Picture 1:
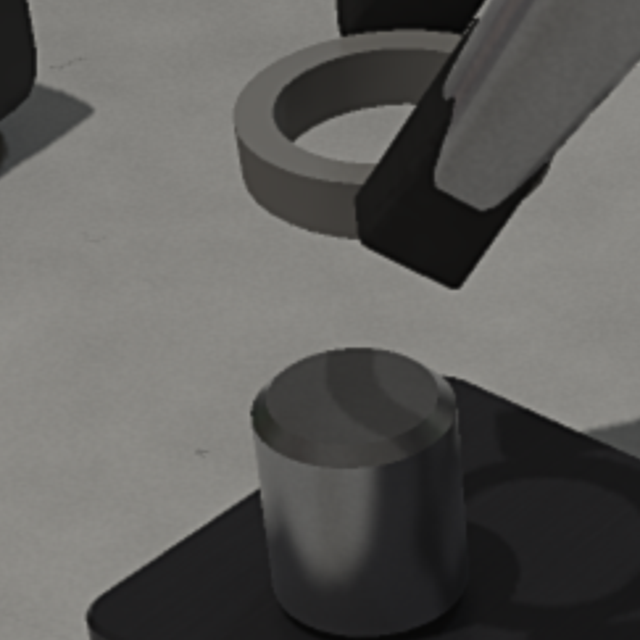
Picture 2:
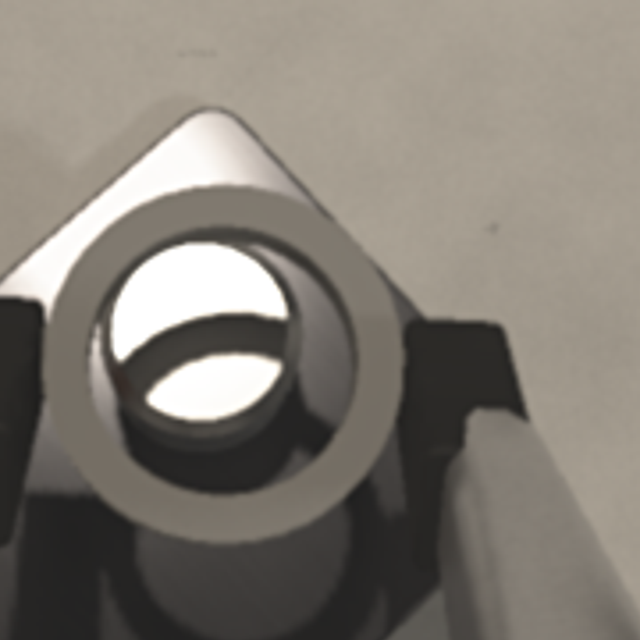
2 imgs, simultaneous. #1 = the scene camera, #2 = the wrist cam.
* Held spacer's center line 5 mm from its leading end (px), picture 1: (393, 122)
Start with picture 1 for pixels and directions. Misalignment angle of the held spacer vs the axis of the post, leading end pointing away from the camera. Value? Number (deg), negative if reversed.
-1
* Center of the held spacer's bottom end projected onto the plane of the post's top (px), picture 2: (217, 398)
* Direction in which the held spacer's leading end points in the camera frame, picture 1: [-0.02, 0.75, 0.66]
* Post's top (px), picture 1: (352, 395)
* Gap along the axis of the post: 29.9 mm
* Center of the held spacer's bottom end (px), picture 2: (221, 369)
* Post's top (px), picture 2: (201, 331)
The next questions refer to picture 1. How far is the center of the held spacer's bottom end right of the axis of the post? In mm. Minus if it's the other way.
7.8
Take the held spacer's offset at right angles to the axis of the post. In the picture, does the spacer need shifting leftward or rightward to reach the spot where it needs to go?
It needs shifting leftward.
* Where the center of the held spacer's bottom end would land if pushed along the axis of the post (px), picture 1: (417, 379)
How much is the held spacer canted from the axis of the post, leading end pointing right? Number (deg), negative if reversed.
2
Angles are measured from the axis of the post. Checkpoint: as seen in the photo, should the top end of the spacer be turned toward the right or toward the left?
right
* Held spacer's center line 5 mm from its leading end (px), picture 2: (222, 361)
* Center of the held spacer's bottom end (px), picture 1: (398, 161)
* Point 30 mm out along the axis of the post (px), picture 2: (202, 291)
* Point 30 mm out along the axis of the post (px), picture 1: (329, 175)
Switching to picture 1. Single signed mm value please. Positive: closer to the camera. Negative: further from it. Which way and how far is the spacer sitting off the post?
-2.3
